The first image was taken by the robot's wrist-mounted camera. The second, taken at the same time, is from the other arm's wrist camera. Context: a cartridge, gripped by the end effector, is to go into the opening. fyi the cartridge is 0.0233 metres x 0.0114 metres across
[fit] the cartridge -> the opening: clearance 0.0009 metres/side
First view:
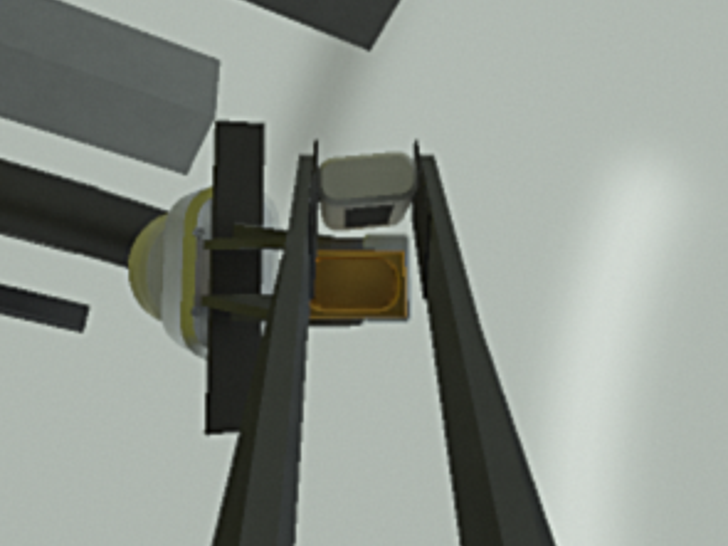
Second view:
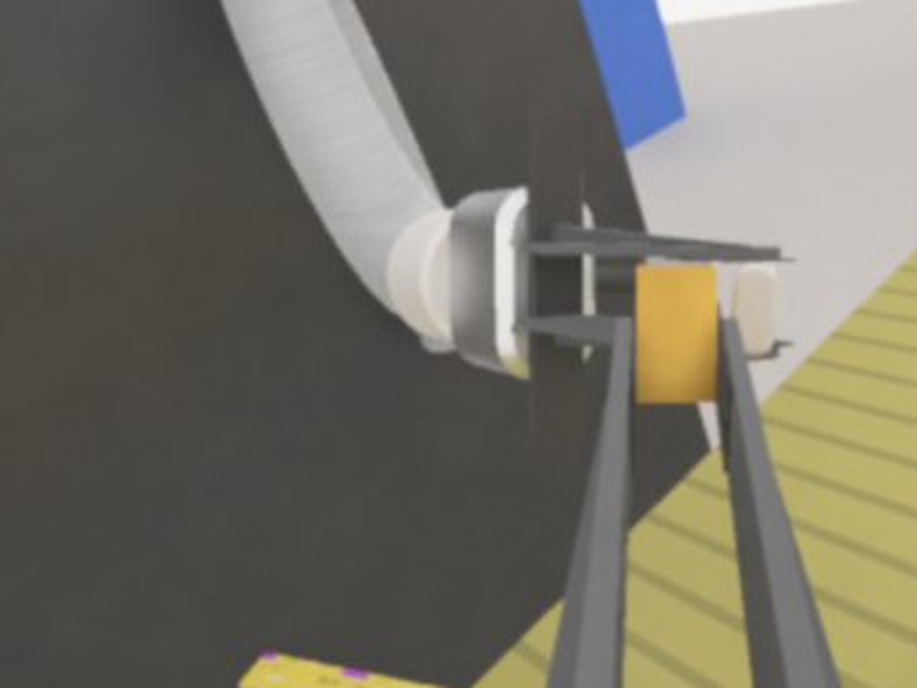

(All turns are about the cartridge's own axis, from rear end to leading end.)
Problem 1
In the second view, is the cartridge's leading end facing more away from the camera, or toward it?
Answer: Toward
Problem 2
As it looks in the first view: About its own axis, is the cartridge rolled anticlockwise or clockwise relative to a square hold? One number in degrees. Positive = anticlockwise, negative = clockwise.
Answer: 6
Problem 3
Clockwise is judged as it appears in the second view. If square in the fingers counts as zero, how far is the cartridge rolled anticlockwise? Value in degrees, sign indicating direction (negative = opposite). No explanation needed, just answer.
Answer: -6
